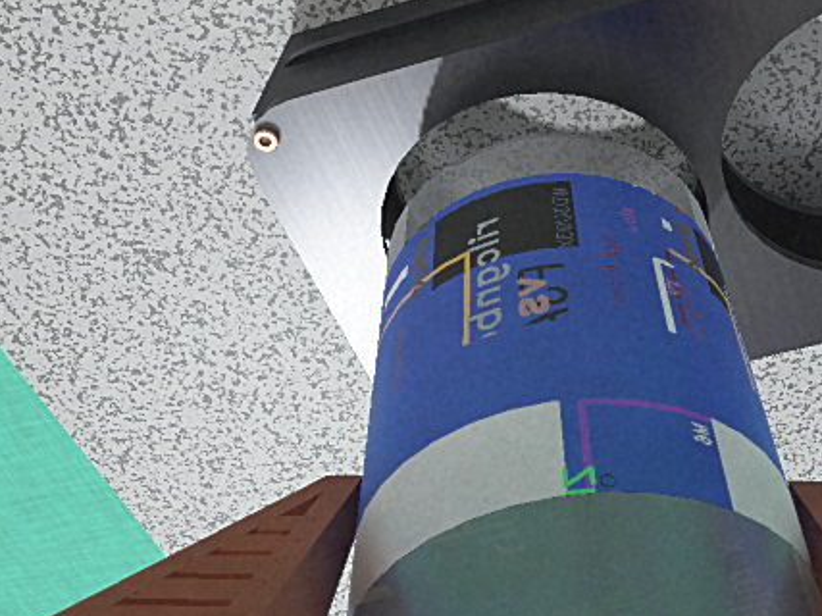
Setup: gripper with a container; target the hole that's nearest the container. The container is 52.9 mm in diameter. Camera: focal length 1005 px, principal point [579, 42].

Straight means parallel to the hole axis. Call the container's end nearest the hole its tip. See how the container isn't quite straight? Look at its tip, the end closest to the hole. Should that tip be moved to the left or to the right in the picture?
Right
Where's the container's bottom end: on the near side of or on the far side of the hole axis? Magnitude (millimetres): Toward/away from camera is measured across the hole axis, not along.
near side, 3.4 mm
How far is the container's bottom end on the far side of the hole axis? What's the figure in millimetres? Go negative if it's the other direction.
-3.4
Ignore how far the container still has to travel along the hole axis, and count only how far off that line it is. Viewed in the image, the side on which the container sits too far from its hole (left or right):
Right
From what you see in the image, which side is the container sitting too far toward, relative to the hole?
The right
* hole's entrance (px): [545, 233]
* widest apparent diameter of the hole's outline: 328 px
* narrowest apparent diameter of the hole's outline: 258 px
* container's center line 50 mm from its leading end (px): [575, 535]
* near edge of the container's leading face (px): [551, 137]
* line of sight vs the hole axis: 39 degrees
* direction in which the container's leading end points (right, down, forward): [-0.09, -0.49, 0.87]
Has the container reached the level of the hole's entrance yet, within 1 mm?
no
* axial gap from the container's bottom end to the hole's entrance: 10.6 mm
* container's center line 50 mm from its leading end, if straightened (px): [547, 533]
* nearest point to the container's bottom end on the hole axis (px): [545, 274]
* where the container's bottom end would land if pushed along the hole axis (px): [550, 218]
